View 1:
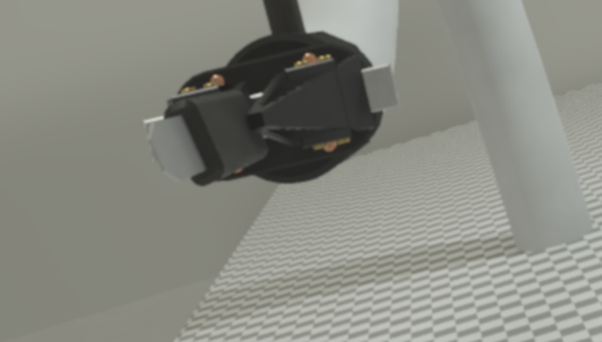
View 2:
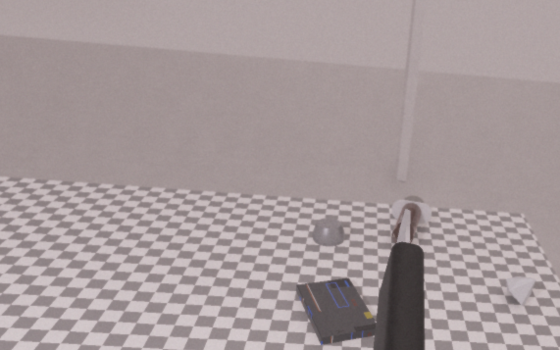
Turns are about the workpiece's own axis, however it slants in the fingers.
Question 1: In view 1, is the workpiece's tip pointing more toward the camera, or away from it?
toward
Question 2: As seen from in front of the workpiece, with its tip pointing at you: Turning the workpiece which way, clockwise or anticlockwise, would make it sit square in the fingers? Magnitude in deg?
clockwise, 12°
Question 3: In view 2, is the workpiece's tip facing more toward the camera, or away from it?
away
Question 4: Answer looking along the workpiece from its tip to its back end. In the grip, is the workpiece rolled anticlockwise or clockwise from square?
anticlockwise
